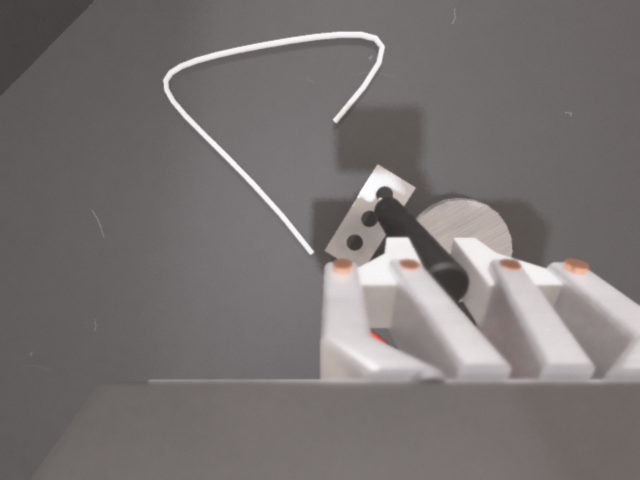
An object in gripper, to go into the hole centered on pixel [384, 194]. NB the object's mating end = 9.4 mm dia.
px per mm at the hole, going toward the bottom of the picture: 1.6
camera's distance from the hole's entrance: 21.8 cm
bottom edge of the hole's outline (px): (384, 203)
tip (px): (380, 199)
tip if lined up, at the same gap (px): (396, 192)

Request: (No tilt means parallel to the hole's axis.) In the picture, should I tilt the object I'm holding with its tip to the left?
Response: No

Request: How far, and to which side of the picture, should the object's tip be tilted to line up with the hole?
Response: 3° to the right
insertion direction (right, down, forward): [0.05, -0.11, 0.99]
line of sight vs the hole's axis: 8°
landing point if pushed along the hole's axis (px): (371, 200)

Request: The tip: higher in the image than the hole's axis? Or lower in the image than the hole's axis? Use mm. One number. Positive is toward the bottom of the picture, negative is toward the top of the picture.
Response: 3.6

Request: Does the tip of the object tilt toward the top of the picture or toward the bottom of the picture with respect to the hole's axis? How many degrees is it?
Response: 14° up

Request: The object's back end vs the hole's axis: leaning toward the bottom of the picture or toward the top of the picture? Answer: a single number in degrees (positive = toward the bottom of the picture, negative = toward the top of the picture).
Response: 14

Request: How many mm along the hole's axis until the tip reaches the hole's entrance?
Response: Can't tell exactly when looking along the axis: about 33 to 56 mm. A look from the side would help.
